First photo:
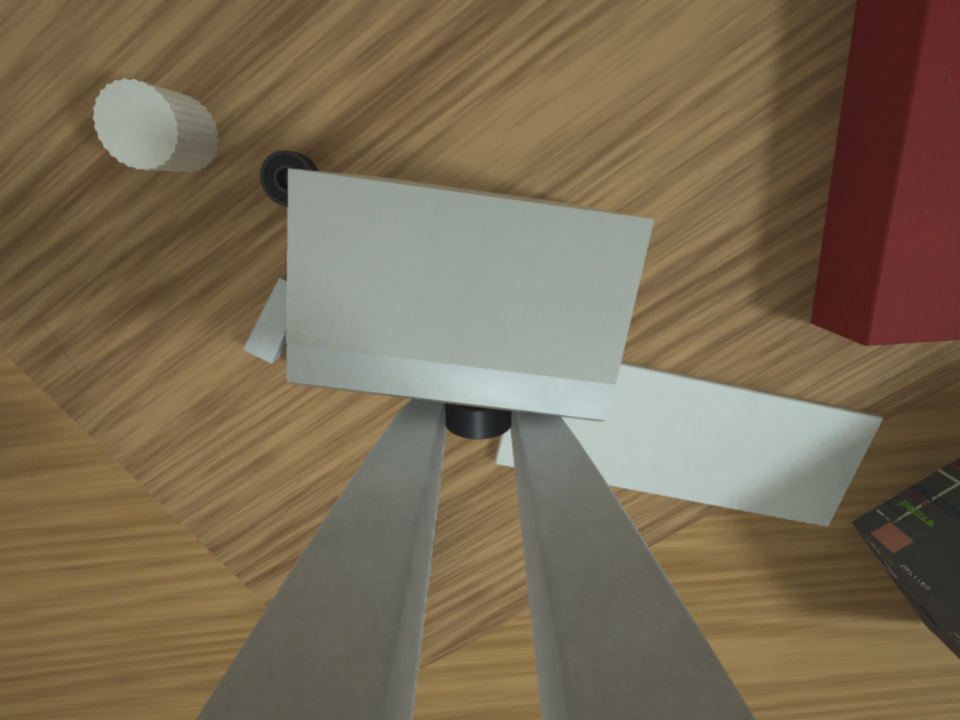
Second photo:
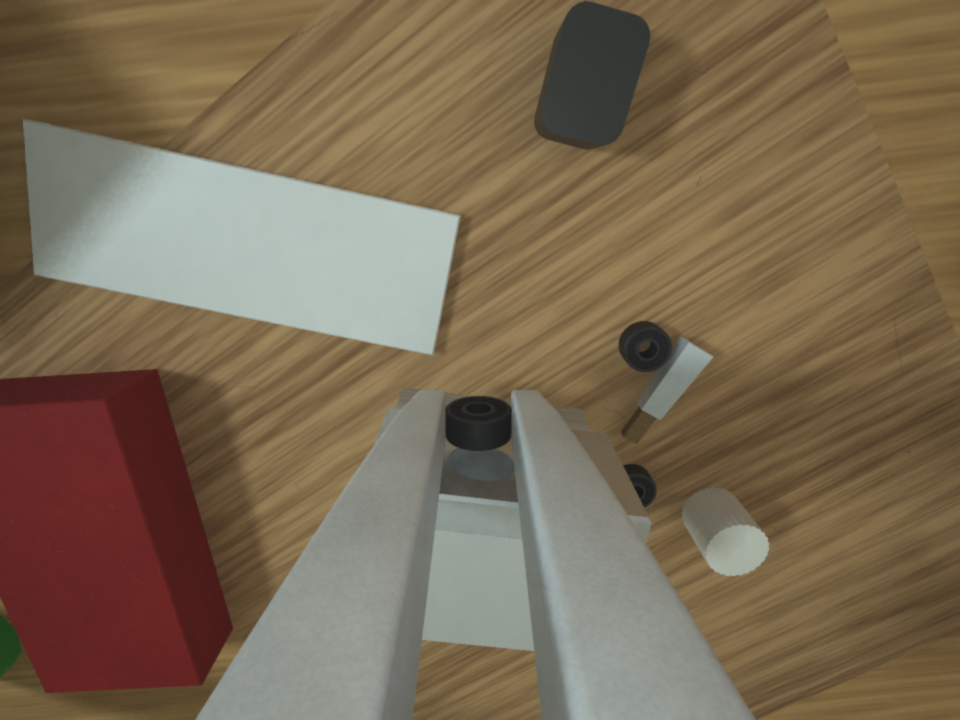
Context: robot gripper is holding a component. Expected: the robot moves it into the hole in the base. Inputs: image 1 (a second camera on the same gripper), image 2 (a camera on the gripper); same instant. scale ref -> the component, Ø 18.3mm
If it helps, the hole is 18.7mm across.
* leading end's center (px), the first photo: (478, 397)
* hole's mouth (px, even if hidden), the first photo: (475, 379)
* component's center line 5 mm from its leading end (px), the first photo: (478, 414)
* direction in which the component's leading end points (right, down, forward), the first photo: [0.00, -0.95, -0.33]
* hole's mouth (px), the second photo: (481, 461)
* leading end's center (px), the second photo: (478, 434)
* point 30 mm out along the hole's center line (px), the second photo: (496, 360)
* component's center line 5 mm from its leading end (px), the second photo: (478, 418)
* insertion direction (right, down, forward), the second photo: [-0.13, 0.94, 0.33]
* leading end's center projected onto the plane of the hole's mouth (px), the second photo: (475, 454)
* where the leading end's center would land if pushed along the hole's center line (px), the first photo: (481, 375)

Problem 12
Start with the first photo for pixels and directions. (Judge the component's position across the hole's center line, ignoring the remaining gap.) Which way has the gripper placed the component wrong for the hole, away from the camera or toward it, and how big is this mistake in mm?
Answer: Away from the camera, 3.6 mm.

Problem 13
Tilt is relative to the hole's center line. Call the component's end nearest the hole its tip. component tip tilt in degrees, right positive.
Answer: -8

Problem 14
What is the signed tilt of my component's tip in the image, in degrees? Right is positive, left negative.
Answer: -8°

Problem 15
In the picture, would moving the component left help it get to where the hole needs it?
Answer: Yes

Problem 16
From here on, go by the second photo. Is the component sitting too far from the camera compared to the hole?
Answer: Yes

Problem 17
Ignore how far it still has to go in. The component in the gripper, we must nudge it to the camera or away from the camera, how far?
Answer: To the camera, 3.3 mm.
